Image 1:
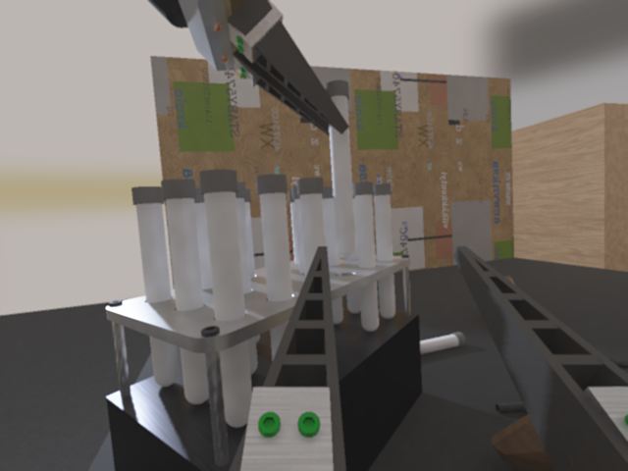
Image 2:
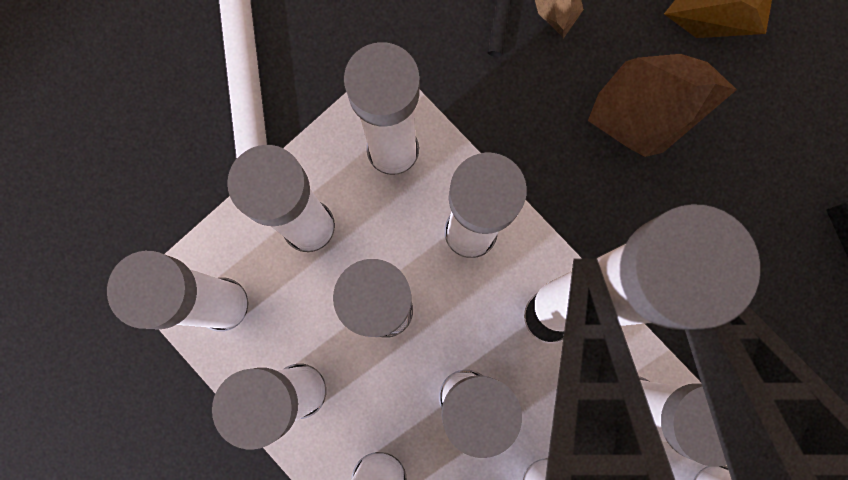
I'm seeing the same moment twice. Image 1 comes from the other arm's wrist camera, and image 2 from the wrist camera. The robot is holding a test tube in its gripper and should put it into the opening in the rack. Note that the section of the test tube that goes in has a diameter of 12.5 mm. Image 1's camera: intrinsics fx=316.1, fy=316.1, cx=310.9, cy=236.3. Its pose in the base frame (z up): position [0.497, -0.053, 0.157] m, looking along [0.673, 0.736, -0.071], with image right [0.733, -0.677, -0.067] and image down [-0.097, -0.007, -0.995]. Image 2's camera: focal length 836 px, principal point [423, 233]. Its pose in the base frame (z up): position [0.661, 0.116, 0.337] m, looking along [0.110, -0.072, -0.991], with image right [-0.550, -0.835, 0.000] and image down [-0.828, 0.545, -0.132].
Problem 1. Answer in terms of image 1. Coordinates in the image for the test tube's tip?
[346, 255]

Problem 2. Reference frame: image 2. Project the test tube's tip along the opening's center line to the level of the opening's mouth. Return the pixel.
[549, 308]

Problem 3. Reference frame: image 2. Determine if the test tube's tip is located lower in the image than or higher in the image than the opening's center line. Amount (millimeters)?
Higher, 2.0 mm

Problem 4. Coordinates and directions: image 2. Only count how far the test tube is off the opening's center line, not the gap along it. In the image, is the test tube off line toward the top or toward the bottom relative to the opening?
Toward the top

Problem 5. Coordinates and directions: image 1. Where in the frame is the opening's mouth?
[344, 274]

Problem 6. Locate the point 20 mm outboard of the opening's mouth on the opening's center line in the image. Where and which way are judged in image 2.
[563, 313]

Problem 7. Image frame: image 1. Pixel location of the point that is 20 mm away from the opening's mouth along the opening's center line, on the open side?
[343, 243]

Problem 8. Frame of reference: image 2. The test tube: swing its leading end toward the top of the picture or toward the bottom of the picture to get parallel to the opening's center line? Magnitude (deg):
0 degrees

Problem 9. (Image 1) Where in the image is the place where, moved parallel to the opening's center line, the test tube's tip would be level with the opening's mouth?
[347, 273]

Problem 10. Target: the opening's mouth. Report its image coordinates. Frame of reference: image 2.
[551, 316]

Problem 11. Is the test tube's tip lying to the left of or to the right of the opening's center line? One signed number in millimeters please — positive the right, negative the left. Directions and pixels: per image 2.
-0.4

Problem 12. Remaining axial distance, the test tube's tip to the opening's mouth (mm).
11.8 mm

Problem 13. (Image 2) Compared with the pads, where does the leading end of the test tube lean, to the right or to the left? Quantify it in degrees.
0 degrees

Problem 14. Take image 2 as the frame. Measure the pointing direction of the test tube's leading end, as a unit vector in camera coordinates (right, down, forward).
[0.00, 0.13, 0.99]

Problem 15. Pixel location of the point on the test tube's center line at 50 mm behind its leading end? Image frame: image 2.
[597, 294]

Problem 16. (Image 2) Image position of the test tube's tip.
[556, 306]

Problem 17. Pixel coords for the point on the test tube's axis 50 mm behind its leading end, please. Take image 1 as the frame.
[342, 178]
